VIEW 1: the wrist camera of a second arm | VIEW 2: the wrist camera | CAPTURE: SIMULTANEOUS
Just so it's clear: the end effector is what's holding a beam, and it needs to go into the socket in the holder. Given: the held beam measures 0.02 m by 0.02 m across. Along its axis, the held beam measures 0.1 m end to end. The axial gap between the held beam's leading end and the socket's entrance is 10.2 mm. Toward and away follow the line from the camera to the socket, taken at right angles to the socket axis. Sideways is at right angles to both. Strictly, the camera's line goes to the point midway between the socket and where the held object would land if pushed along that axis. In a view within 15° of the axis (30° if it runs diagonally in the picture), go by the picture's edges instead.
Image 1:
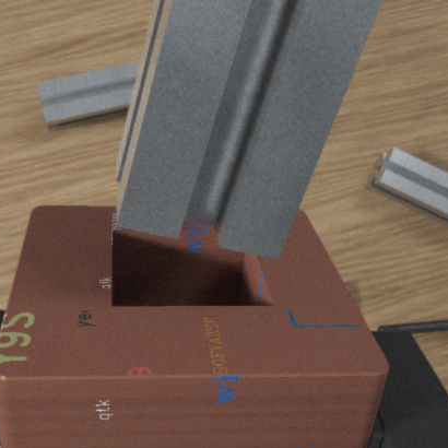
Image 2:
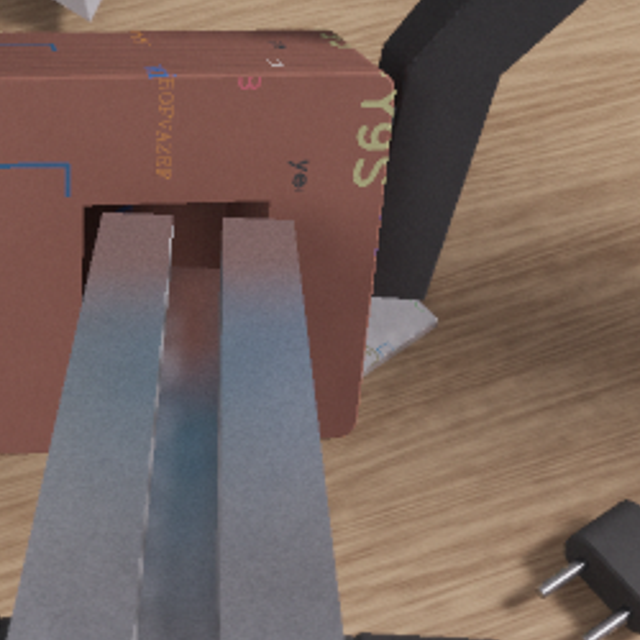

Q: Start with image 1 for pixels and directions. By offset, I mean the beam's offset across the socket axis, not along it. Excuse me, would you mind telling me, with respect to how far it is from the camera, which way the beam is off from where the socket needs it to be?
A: Too near the camera
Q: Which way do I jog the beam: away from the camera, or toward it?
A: away
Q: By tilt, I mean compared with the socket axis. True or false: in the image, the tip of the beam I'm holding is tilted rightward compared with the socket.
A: False
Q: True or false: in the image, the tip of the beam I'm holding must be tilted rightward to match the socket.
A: True
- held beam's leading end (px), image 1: [191, 206]
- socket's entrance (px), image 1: [186, 264]
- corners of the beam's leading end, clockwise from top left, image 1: [116, 160], [250, 190], [278, 259], [116, 226]
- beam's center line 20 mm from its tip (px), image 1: [238, 53]
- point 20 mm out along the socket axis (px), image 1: [194, 127]
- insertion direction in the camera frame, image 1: [-0.04, 0.85, 0.53]
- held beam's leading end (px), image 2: [193, 306]
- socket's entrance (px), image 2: [173, 293]
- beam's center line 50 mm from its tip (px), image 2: [181, 531]
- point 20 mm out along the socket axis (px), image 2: [209, 363]
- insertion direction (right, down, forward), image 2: [-0.16, -0.51, 0.84]
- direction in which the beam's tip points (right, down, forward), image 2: [0.06, -0.50, 0.86]
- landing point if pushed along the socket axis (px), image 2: [175, 273]
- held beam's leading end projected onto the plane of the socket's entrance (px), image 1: [187, 273]
